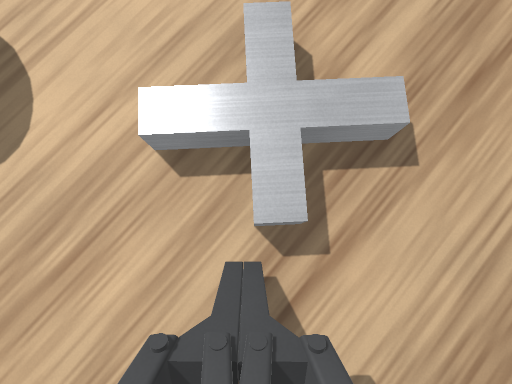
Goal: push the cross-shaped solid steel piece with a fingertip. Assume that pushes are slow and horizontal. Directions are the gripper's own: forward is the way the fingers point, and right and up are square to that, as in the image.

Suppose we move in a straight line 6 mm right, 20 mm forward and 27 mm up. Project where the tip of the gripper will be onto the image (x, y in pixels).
(260, 184)

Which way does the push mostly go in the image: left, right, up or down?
up

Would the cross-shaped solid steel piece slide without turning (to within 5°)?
Yes
